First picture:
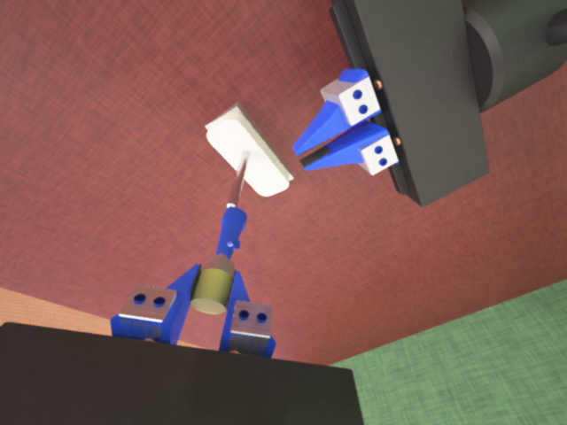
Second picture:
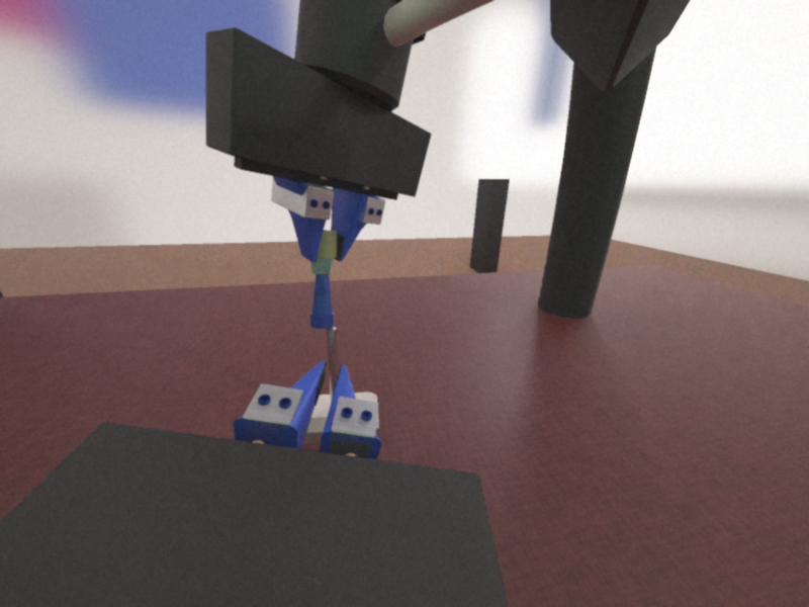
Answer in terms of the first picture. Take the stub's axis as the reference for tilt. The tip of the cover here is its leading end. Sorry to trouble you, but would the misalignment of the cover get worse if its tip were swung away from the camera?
Yes
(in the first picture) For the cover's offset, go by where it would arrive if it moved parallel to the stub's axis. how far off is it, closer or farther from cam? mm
farther, 5.5 mm
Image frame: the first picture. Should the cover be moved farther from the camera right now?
No
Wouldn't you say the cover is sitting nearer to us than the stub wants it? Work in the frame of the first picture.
No
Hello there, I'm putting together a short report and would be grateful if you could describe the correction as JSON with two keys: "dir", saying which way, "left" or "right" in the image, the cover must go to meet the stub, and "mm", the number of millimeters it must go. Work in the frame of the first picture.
{"dir": "left", "mm": 4.3}
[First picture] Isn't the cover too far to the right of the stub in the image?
Yes
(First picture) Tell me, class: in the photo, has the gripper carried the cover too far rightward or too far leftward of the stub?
It has carried it too far rightward.
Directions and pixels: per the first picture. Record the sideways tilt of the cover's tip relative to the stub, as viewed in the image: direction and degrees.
Right, 2.2°
